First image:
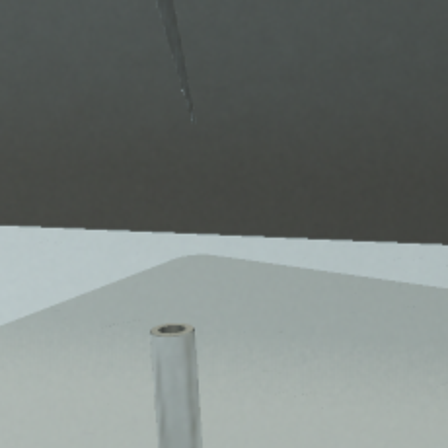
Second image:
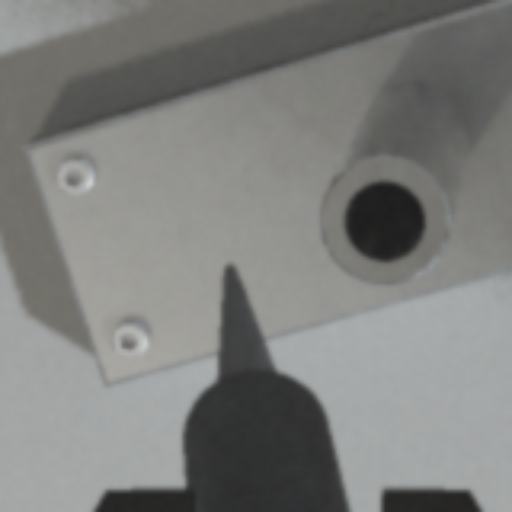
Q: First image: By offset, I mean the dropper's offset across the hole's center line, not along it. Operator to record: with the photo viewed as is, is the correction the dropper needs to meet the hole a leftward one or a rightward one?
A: Leftward

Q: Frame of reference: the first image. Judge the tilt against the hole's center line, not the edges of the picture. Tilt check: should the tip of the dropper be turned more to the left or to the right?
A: left

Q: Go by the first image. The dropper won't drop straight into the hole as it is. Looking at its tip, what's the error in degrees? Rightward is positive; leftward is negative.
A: +10°

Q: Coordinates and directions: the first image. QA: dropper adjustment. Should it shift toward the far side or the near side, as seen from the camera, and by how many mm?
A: Far side, 4 mm

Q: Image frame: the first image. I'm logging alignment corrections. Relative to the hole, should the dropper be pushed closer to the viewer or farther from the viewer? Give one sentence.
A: It should be pushed farther from the viewer.
